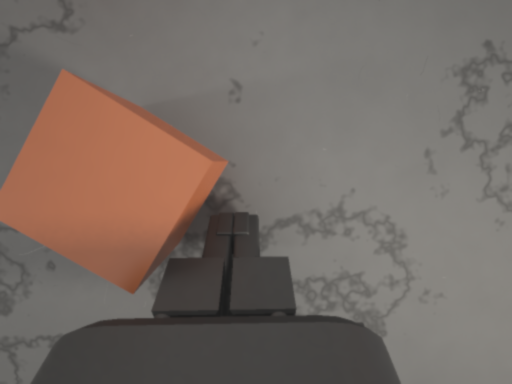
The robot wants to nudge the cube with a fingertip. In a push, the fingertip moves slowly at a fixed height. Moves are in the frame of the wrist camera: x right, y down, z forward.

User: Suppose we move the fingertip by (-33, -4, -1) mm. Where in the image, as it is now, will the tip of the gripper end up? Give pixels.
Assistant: (173, 220)

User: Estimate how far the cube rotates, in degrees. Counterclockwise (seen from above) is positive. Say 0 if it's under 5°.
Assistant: -33

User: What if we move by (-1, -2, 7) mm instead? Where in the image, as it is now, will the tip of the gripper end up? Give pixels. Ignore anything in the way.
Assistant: (234, 221)

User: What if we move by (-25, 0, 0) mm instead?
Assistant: (189, 227)

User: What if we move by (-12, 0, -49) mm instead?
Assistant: (187, 247)

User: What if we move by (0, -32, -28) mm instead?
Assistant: (229, 163)

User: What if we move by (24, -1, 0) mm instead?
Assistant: (280, 226)
